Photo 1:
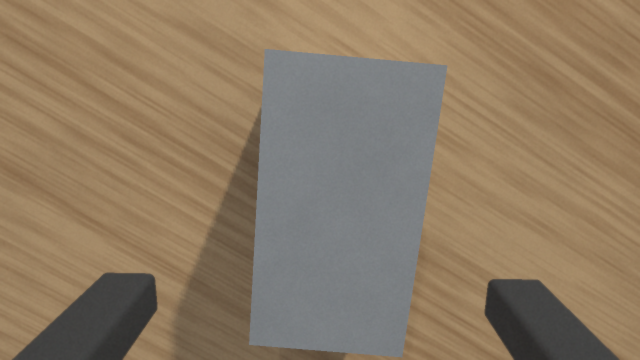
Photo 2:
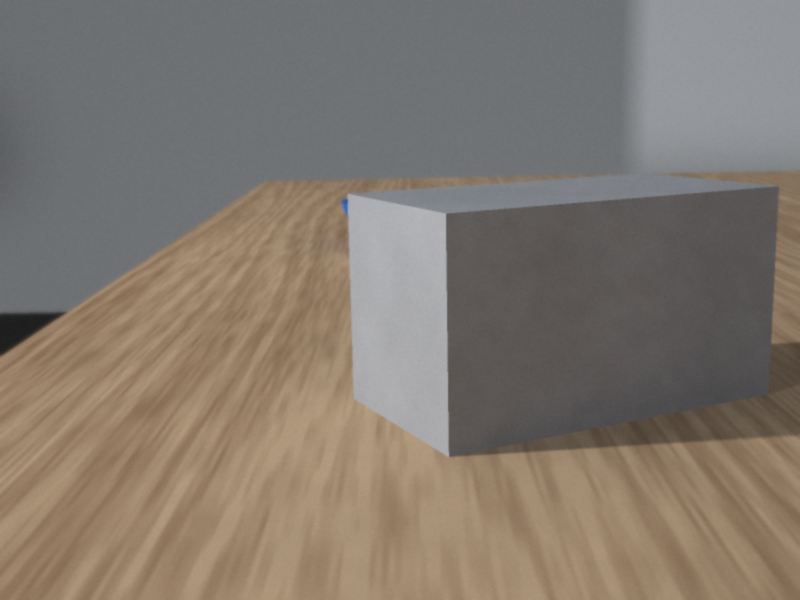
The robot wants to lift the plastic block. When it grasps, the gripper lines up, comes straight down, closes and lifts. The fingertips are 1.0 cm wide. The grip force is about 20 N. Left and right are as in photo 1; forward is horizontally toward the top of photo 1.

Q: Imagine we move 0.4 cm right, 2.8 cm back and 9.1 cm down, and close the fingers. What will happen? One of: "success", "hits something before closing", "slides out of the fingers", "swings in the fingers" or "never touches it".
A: success

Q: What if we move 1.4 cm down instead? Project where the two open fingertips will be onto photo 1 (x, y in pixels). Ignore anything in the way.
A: (177, 265) and (465, 269)

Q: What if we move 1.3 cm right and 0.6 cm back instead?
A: (214, 314) and (538, 319)
